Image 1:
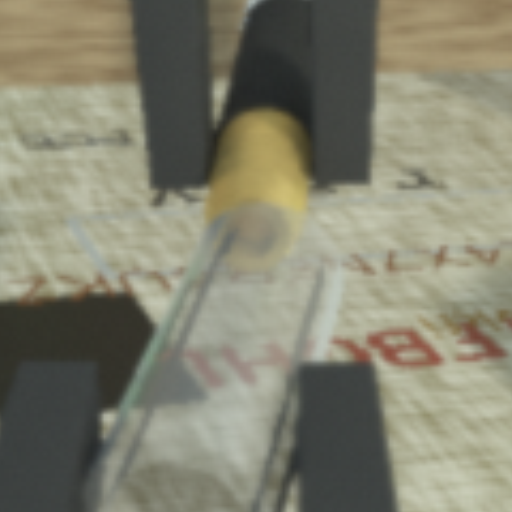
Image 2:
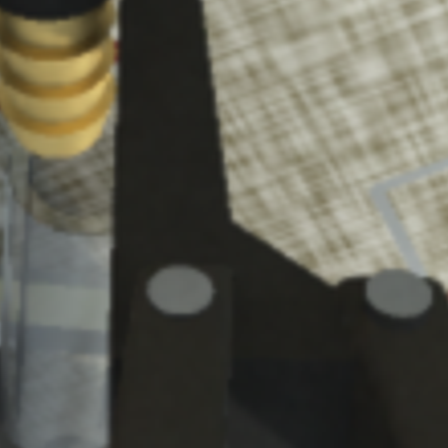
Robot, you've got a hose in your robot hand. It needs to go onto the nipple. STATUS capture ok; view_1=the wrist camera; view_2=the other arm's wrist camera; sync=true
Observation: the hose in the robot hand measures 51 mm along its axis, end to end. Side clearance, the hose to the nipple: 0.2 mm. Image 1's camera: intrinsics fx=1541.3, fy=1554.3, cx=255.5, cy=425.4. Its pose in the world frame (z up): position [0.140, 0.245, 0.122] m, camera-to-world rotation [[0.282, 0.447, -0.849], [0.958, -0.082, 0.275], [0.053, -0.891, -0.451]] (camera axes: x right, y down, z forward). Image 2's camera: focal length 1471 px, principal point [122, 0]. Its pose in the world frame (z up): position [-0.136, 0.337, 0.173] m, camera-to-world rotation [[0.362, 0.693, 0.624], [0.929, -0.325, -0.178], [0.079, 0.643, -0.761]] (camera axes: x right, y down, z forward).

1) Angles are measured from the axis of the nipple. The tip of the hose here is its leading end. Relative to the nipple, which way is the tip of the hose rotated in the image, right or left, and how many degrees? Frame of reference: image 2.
Right, 5 degrees

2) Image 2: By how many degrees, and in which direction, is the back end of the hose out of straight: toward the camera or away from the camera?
2°, toward the camera

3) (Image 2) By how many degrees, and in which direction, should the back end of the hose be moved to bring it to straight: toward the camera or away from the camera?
2°, away from the camera
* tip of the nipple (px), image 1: [250, 235]
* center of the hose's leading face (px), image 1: [268, 273]
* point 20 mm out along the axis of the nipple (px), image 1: [235, 318]
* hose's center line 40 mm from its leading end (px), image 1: [201, 458]
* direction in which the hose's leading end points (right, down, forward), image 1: [0.16, -0.51, 0.84]
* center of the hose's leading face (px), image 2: [85, 171]
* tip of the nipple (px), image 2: [57, 121]
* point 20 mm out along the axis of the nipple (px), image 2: [62, 224]
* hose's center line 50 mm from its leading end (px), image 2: [61, 397]
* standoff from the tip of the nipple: 9.4 mm
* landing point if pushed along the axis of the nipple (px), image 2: [83, 120]
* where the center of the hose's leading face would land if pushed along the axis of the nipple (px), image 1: [273, 236]

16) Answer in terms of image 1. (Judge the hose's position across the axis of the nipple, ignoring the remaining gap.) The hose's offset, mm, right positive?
2.8 mm

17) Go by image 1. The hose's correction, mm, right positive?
-2.8 mm
